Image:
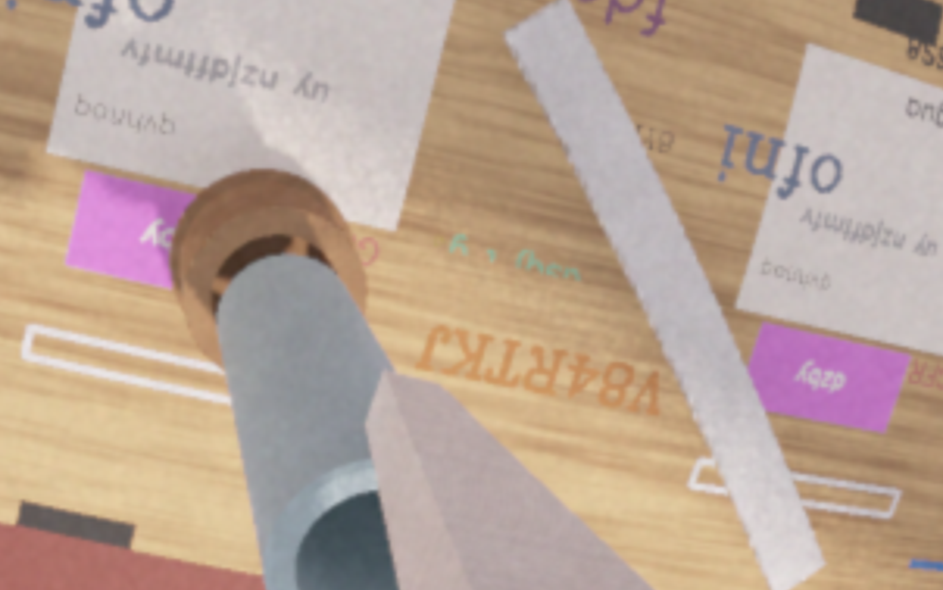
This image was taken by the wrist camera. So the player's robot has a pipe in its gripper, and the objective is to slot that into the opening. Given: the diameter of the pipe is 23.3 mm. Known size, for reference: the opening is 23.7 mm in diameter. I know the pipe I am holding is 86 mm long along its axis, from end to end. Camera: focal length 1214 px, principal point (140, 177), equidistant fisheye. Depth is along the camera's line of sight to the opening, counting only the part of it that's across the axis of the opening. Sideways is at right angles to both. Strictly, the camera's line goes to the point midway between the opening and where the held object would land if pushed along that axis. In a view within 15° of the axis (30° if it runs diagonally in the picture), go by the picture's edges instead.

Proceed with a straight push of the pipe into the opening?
Yes. It's lined up and straight, so slide it straight in.
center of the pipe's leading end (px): (285, 321)
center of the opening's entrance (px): (276, 298)
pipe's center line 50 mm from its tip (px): (328, 433)
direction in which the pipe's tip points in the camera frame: [0.00, -0.18, 0.98]
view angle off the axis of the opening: 17°
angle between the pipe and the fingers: 0°
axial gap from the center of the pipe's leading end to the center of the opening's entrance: 15.0 mm
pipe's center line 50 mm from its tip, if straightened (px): (328, 433)
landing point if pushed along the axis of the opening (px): (276, 297)
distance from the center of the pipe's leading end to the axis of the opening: 0.1 mm
